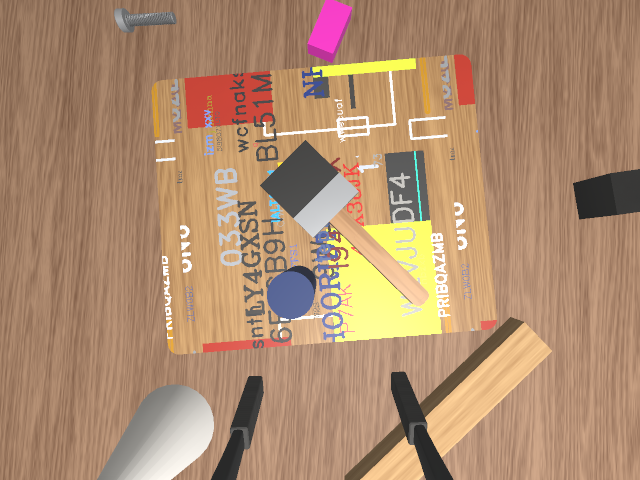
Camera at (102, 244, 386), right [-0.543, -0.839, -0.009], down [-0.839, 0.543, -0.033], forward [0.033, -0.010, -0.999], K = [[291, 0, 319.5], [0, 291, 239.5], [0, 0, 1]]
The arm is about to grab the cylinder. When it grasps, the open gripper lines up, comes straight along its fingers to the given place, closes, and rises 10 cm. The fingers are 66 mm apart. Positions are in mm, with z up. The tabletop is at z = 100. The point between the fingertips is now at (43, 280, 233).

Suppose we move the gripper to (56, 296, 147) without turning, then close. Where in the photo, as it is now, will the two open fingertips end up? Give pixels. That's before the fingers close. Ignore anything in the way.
(259, 333) and (340, 330)

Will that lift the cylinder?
No.

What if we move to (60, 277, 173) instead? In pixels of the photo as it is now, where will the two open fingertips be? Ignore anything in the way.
(271, 324) and (361, 321)

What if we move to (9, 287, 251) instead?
(283, 475) and (429, 471)

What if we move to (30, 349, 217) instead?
(178, 456) and (294, 453)

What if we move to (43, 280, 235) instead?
(262, 385) and (391, 382)
